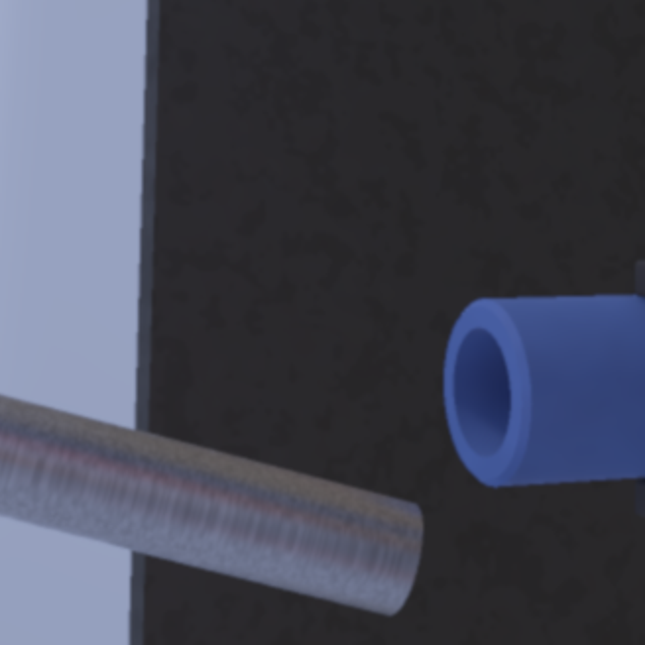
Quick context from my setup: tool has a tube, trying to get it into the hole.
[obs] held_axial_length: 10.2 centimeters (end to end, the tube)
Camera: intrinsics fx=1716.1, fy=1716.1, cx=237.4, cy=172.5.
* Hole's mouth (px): [481, 392]
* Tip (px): [400, 558]
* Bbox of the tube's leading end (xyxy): [380, 503, 422, 614]
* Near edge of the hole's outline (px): [510, 387]
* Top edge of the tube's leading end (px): [412, 503]
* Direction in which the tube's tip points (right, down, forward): [0.95, 0.28, 0.16]
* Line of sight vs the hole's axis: 63.9°
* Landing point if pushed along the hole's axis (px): [525, 549]

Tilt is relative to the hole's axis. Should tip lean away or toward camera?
away

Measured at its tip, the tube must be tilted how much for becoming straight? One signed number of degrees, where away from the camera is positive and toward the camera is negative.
+5.2°

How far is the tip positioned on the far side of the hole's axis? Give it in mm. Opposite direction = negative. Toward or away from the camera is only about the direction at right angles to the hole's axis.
-4.0

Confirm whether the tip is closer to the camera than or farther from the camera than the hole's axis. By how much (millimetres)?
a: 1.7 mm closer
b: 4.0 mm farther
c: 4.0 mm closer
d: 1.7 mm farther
c

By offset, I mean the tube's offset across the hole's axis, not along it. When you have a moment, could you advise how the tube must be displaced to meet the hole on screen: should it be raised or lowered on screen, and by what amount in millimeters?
Raised, 9.0 mm

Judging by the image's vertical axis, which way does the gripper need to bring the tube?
Up
